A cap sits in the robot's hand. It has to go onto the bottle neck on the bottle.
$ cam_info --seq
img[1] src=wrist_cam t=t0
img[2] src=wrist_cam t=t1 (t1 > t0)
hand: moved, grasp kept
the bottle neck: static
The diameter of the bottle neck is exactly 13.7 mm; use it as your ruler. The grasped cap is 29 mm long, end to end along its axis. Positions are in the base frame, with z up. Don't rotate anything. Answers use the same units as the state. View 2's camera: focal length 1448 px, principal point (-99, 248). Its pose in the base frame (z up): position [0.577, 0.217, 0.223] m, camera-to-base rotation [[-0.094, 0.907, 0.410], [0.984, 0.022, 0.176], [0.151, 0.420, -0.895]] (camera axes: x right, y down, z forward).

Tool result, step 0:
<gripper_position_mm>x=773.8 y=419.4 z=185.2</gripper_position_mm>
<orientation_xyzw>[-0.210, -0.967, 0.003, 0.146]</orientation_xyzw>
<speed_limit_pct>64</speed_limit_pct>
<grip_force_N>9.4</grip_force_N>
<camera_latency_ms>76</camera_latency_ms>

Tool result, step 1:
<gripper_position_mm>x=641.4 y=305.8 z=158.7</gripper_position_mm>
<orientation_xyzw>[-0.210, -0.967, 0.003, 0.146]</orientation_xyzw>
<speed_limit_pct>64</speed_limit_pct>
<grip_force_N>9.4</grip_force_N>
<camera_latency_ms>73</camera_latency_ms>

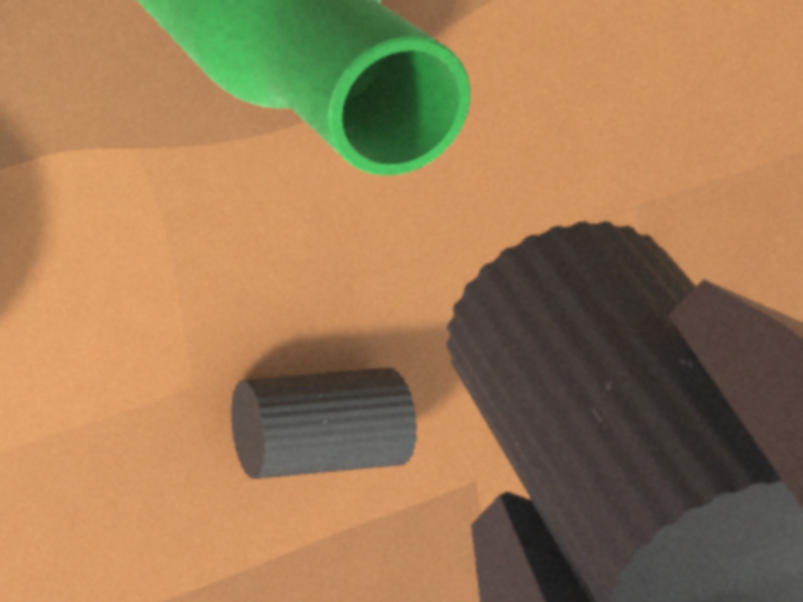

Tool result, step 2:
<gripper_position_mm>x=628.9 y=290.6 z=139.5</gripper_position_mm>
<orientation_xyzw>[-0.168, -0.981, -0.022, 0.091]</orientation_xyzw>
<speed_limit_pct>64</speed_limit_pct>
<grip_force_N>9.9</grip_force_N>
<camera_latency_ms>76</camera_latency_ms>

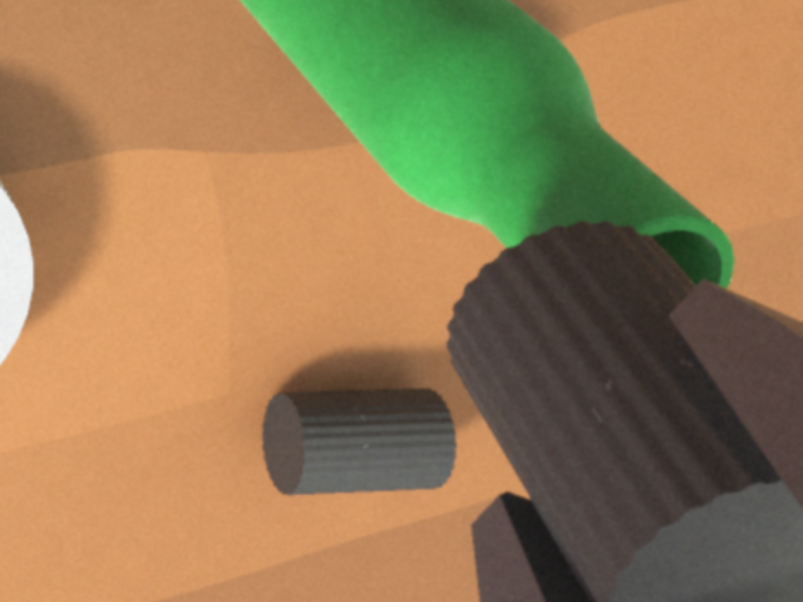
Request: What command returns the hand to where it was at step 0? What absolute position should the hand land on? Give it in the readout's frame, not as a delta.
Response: x=773.8 y=419.4 z=185.2
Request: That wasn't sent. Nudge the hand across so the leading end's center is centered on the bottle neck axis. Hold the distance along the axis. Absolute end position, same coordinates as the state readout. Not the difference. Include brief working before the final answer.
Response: Now at x=628.9 y=290.6 z=139.5
Move by x=-1.7 y=9.5 z=0.4
x: 628.9 - 1.7 = 627.2
y: 290.6 + 9.5 = 300.1
z: 139.5 + 0.4 = 139.9
Final answer: x=627.2 y=300.1 z=139.9
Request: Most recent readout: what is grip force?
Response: 9.9 N
